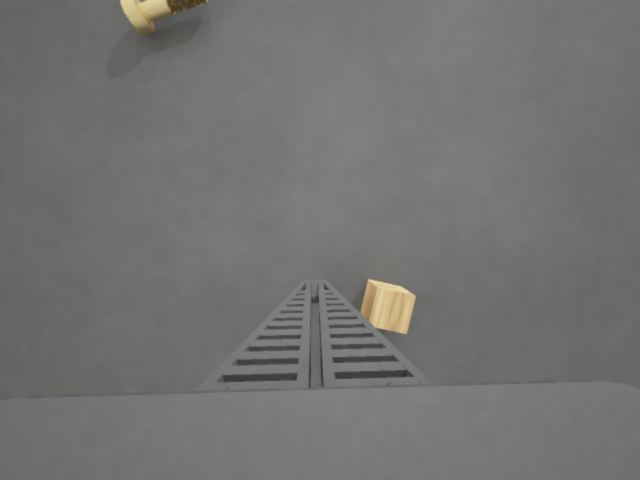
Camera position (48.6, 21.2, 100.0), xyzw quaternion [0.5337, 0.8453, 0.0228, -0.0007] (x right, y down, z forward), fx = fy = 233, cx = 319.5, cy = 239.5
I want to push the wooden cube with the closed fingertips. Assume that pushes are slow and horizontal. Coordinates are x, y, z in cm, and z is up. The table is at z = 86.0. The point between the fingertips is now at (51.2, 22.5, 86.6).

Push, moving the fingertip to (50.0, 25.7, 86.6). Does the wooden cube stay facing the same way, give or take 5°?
No

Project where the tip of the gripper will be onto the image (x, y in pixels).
(374, 286)

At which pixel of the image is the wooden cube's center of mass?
(386, 304)

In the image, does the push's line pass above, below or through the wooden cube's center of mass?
Above it
